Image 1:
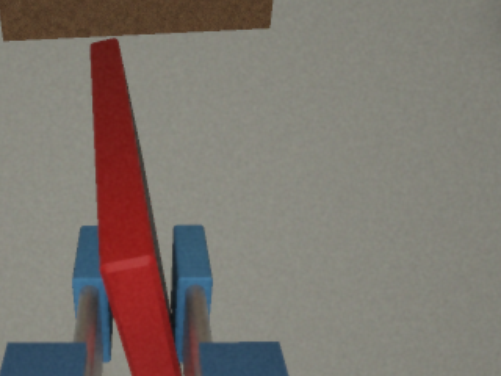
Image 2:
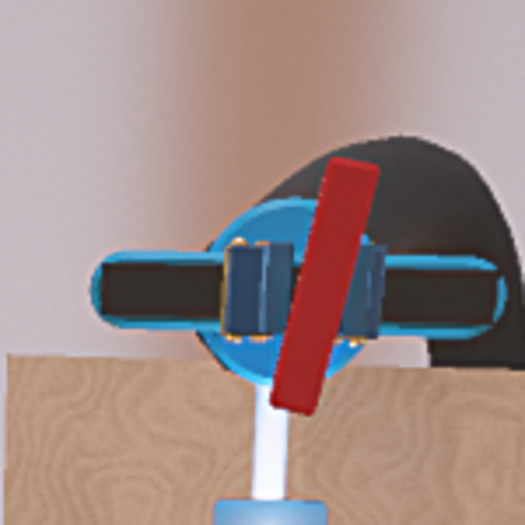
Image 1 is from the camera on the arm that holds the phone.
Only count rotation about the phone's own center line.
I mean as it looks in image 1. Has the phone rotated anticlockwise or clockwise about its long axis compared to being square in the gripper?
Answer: Anticlockwise
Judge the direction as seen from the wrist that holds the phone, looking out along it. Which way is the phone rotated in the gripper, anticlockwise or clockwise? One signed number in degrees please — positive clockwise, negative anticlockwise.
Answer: -10.2
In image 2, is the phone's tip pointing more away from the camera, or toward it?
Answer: Toward
